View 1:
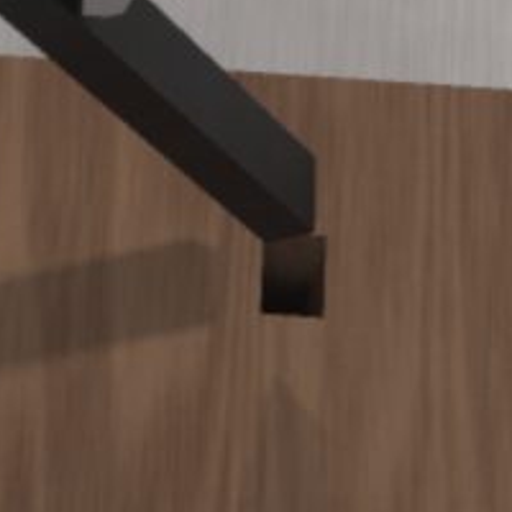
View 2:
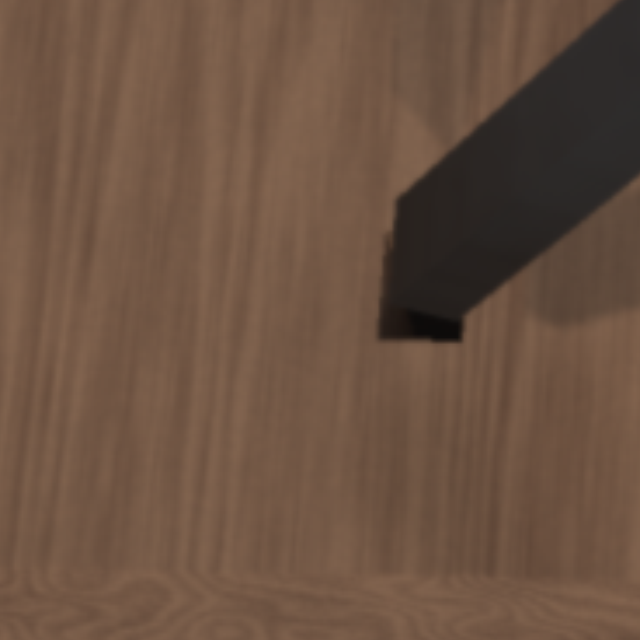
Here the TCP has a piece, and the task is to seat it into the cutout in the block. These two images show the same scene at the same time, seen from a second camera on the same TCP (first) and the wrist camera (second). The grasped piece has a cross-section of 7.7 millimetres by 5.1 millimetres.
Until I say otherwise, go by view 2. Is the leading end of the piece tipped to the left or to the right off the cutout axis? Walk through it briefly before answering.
Leading end at [425, 261]
20 mm back along its center line: [566, 142]
If it were straight, that would be at [389, 117]
The difference has a component of 166.5 px to the right
At about 16.04 px/mm, that's 166.5 / 16.04 = 10.4 mm
Its tail end leans asin(10.4 / 20) = 31° that way, so its leading end points to the left
Answer: left
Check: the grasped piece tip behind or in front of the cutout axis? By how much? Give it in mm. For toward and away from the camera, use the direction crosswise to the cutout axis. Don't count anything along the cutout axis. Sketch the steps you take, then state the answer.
View 2: leading end at [425, 261], cutout at [423, 285]
View 1: leading end at [291, 201], cutout at [293, 274]
Let g be the gap along the axis, d the offset away from view 2's camera, and s the offset to the right in view 2
s ≈ 0.5 mm
In view 2 it looks 1.6 mm out along the axis: 0.45 g + 0.89 d = 1.6
In view 1 it looks 6.5 mm out along the axis: 0.43 g - 0.79 d - 0.43 s = 6.5
Solving: g = 9.8 mm, d = -3.2 mm
Answer: 3.2 mm in front
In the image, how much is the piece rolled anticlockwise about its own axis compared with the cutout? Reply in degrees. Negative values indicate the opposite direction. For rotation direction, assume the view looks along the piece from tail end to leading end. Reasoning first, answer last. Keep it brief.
Across its leading end, its midline runs from [390, 252] to [459, 270]
Matched to the cutout, that would run from [391, 251] to [459, 271]
So it's rolled about 1° anticlockwise
Answer: +1
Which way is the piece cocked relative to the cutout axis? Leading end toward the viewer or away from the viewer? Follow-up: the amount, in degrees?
10° away
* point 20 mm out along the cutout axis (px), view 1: [319, 179]
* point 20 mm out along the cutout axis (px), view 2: [389, 150]
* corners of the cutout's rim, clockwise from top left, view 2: [385, 230], [470, 231], [462, 342], [376, 340]
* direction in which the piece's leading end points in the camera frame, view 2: [-0.54, 0.32, 0.78]
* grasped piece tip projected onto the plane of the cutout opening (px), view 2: [440, 323]
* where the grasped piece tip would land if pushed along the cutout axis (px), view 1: [279, 246]
